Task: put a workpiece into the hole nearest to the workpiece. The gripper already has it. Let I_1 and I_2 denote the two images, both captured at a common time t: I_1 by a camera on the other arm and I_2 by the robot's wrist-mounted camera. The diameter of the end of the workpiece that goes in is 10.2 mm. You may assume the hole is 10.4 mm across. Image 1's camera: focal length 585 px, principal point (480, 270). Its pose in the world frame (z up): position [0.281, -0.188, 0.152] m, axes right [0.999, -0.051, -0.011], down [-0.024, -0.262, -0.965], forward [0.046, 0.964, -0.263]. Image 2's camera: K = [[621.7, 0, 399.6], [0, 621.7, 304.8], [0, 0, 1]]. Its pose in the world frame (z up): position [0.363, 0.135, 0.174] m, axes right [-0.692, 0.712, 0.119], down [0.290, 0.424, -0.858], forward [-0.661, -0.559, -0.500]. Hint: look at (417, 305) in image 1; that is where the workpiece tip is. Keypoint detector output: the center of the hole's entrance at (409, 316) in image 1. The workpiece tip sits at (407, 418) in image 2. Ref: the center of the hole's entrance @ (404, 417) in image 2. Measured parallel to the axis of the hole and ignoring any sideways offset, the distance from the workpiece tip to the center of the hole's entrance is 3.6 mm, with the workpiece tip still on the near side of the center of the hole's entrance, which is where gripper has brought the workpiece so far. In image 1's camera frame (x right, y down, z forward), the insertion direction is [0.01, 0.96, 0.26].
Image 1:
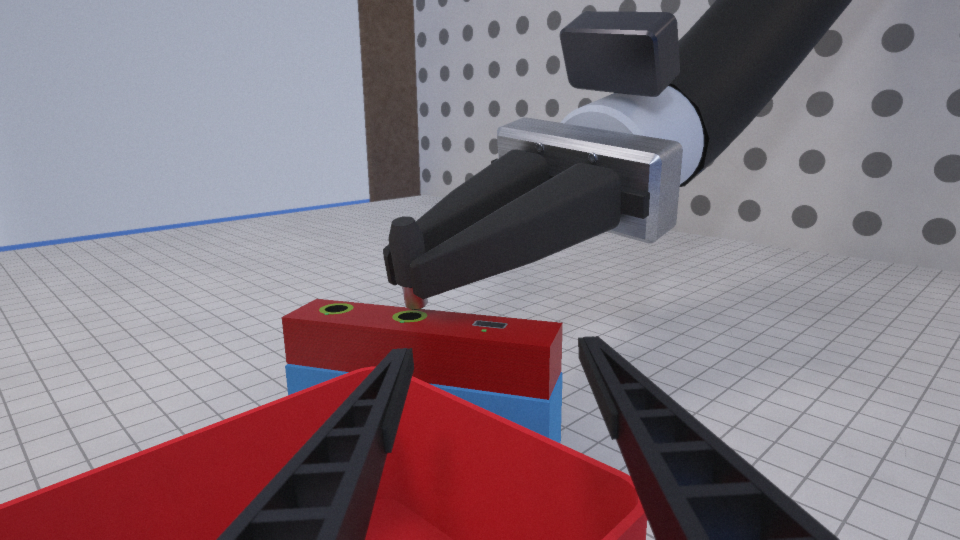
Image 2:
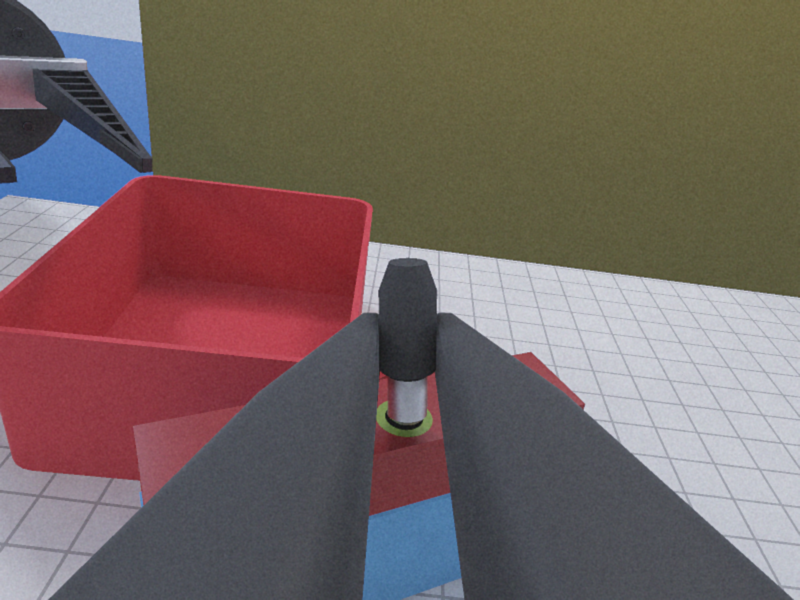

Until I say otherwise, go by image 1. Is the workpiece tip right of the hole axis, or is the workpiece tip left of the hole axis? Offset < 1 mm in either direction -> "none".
Right

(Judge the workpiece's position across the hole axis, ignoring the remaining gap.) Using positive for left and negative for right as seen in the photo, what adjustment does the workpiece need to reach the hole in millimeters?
+3 mm
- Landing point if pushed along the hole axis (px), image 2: (405, 429)

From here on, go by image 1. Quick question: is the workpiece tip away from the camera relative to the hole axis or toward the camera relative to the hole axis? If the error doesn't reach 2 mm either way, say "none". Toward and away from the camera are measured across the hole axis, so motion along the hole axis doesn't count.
Away
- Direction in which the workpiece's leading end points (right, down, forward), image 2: [0.00, 0.96, 0.29]
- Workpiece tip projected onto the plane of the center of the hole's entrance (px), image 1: (417, 313)
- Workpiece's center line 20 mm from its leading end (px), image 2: (407, 345)
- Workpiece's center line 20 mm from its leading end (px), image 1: (410, 266)

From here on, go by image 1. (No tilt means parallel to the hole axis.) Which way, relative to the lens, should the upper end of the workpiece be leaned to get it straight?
Away from the lens

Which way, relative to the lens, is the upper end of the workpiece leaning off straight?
Toward the lens

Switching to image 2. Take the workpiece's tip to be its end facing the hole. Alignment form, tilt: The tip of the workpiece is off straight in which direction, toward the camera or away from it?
The tip is off straight by 13° toward the camera.
